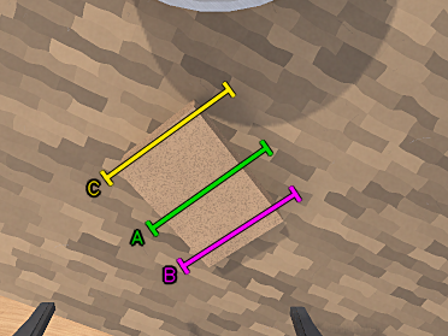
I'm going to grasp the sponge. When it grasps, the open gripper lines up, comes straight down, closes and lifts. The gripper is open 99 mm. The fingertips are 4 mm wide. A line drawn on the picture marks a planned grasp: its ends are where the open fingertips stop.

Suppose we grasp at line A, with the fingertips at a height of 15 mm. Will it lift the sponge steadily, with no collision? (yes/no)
yes
